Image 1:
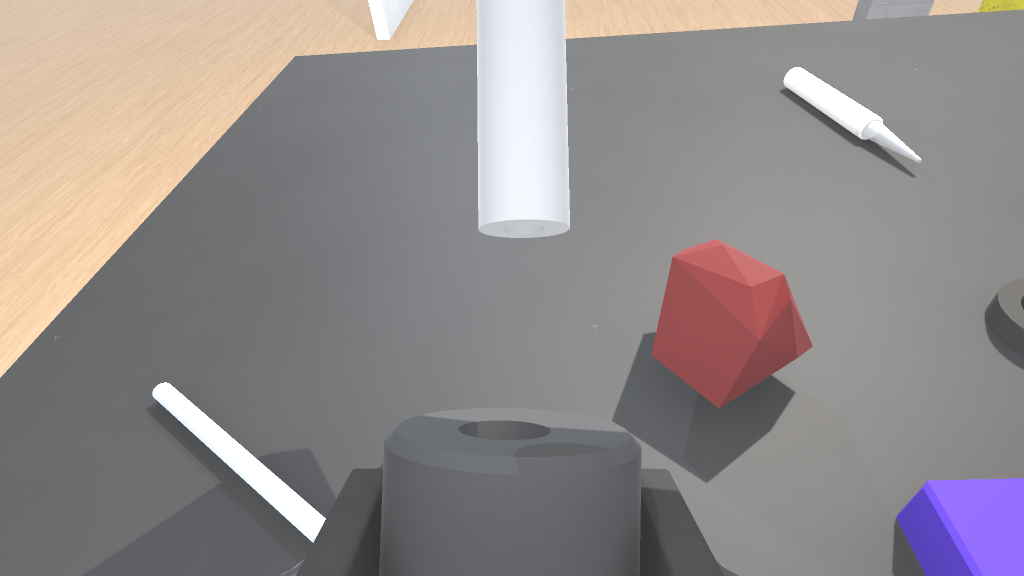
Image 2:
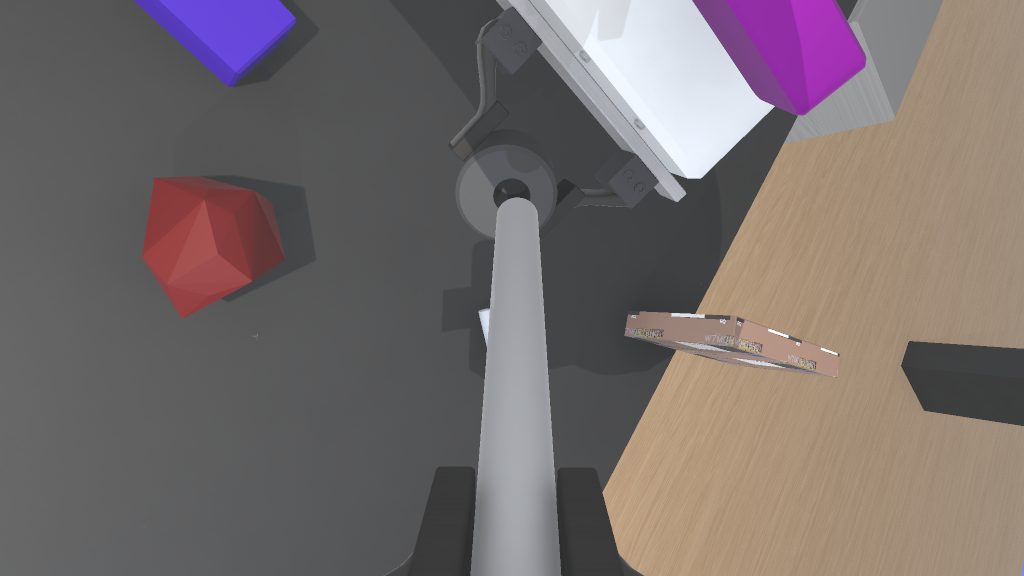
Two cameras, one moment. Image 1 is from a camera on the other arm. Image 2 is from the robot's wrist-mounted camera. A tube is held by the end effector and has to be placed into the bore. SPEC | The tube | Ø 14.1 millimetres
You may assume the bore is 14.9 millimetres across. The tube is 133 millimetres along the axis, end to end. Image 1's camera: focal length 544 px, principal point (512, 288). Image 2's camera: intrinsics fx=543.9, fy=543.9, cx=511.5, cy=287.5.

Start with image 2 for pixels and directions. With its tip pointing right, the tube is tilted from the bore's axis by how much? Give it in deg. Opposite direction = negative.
+0.2

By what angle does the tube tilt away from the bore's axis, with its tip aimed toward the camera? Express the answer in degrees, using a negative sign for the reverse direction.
+3.4

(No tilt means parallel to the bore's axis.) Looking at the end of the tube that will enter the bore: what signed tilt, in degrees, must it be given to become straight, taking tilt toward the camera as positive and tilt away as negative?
-3.4°

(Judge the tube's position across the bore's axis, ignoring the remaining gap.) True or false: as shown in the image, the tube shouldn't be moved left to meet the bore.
False

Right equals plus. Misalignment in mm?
2.1 mm

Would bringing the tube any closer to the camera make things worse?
Yes

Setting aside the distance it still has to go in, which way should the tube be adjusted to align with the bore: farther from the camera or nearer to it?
Farther

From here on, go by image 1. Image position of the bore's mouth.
(504, 429)

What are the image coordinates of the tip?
(524, 229)

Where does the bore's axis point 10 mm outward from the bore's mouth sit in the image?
(506, 366)

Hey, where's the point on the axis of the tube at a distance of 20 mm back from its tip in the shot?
(522, 104)

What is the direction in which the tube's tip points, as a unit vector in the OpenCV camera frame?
[0.01, 1.00, -0.09]

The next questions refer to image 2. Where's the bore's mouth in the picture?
(511, 196)

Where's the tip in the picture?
(517, 216)

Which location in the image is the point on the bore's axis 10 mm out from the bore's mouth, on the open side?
(511, 206)

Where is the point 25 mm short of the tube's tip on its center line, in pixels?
(517, 253)

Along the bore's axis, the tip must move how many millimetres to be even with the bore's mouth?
31.5 mm

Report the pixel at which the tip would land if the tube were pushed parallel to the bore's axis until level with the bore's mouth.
(517, 184)

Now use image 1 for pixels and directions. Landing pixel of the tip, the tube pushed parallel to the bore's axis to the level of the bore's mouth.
(518, 436)

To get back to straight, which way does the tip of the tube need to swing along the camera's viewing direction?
Away from the camera

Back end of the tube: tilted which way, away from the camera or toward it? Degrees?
Away from the camera, 2.5°
